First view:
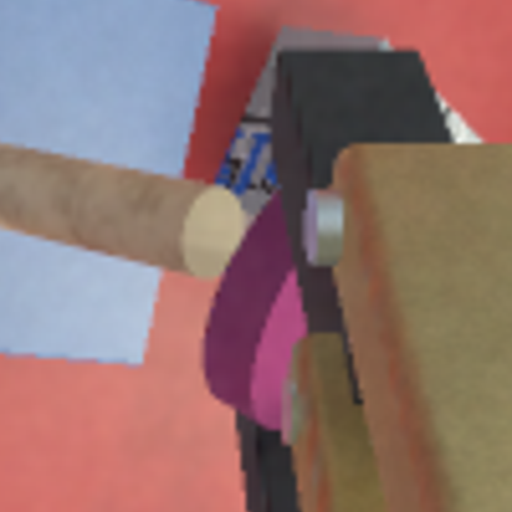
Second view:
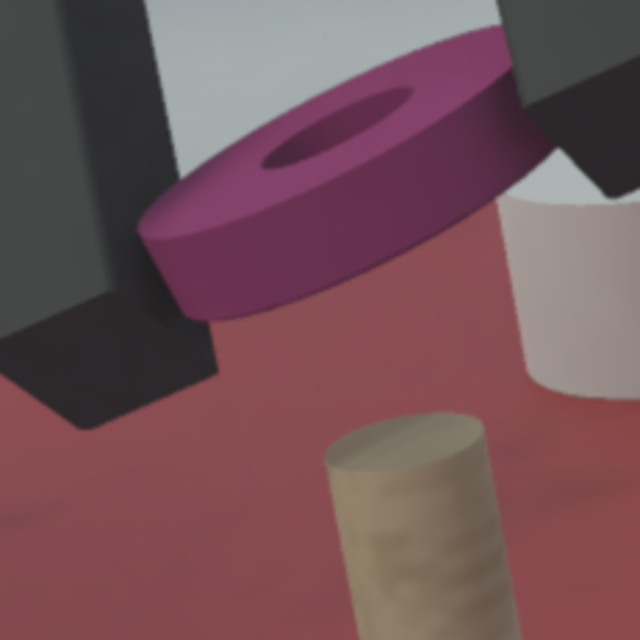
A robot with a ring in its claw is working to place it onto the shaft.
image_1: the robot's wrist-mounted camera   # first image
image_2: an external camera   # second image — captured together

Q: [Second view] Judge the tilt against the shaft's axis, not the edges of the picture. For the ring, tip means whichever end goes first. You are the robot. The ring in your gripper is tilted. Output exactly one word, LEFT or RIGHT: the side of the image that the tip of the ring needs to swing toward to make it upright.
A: LEFT
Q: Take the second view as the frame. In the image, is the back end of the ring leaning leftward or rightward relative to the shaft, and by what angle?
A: Leftward, 17.0°
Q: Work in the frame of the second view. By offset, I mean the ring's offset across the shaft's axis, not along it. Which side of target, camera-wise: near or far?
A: Far.
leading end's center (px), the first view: (286, 279)
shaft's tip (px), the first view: (213, 233)
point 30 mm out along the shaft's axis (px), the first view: (504, 299)
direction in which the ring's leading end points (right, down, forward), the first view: [-0.73, -0.44, 0.52]
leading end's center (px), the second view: (382, 211)
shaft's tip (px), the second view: (404, 441)
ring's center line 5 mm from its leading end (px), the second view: (339, 131)
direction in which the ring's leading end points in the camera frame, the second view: [0.42, 0.87, 0.26]
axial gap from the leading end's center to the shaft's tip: 11.7 mm
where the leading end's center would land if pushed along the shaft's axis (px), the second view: (419, 412)
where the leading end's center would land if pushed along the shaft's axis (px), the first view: (182, 254)
